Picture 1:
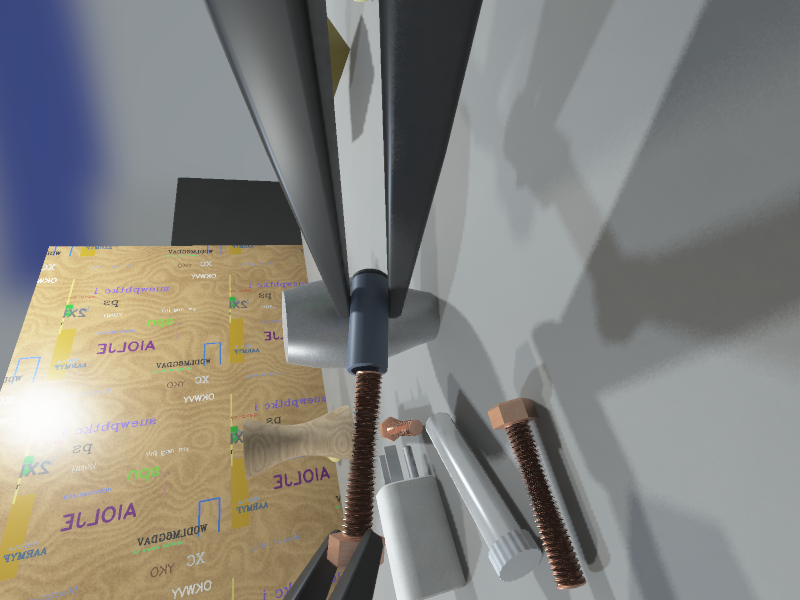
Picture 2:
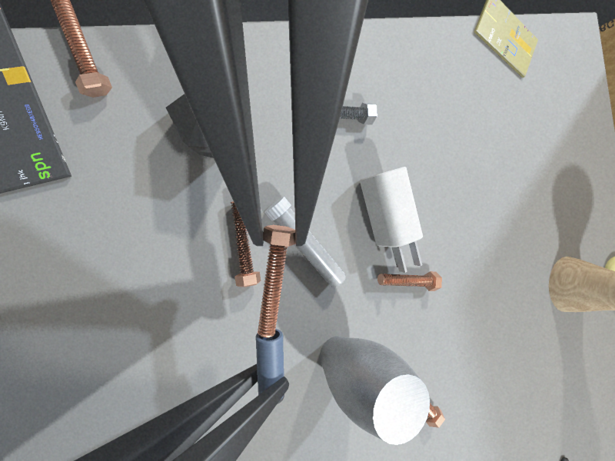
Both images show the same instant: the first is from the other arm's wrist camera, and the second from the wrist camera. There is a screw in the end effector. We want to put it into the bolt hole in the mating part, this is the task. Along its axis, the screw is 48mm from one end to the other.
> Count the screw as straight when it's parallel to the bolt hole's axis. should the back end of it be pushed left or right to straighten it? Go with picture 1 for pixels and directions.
right

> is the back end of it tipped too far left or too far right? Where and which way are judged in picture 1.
left

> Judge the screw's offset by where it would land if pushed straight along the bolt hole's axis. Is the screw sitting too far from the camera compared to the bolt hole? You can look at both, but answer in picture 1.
No

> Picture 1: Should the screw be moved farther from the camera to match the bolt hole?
Yes

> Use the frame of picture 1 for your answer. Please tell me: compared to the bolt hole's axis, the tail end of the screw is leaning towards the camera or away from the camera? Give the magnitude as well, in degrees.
away, 9°

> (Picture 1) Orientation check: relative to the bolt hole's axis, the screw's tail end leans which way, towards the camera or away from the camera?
away

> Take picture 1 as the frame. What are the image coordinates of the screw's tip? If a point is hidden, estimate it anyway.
[369, 372]

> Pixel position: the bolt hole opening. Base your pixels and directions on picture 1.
[367, 371]

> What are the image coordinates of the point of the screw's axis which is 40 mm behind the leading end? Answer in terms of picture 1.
[357, 527]

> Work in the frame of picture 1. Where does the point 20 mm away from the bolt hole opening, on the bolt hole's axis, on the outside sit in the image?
[364, 442]

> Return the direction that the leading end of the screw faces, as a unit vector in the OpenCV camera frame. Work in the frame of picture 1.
[0.05, -0.94, 0.33]

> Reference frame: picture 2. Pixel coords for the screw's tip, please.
[266, 333]

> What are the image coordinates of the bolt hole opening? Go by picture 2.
[269, 334]

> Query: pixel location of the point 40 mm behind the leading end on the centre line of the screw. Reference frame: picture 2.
[278, 246]

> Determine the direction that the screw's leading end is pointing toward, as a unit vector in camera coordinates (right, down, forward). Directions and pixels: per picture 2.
[-0.15, 0.98, 0.16]

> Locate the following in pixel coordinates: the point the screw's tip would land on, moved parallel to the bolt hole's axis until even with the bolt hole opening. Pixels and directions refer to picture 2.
[266, 334]

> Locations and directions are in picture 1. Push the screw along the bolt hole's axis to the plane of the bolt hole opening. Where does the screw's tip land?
[369, 369]

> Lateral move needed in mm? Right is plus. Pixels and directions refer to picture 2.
1 mm
